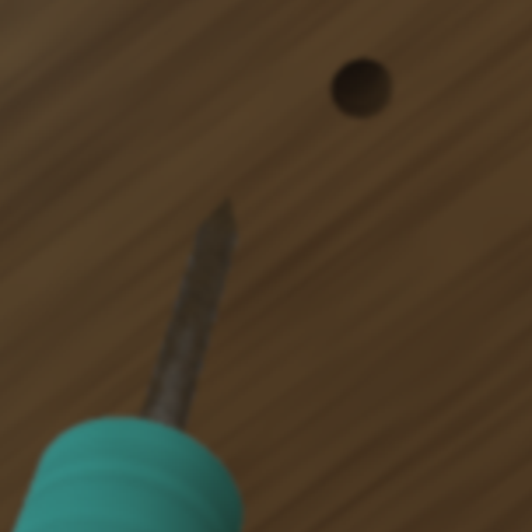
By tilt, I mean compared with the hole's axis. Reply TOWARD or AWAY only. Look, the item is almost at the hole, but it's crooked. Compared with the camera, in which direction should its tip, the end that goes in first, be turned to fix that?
AWAY
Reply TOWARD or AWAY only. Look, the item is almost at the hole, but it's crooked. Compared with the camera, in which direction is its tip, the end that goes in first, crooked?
TOWARD
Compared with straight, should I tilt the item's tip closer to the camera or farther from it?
Farther from the camera.
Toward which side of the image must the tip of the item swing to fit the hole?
Left
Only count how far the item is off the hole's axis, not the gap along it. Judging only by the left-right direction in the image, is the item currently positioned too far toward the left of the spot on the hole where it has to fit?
Yes
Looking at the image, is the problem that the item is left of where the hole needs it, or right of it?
It's left of it.
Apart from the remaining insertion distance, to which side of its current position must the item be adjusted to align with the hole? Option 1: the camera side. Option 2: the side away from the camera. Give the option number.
1
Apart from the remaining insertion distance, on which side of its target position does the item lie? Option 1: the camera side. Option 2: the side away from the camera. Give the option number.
2
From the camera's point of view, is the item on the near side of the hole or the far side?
The far side.
